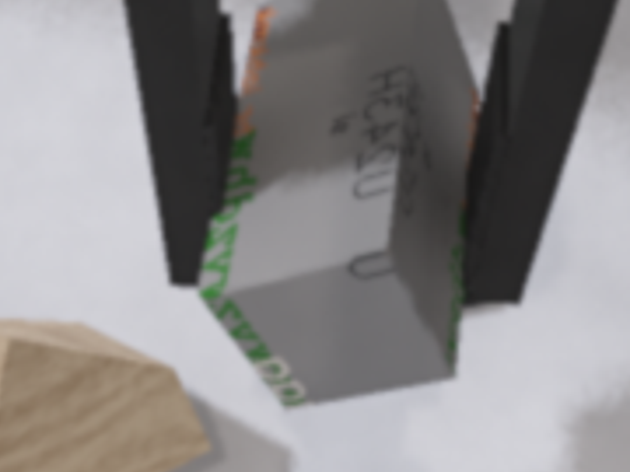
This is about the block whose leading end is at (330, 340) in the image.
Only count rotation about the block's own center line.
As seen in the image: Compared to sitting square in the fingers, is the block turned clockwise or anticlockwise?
Anticlockwise
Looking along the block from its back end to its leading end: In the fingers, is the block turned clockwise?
Yes
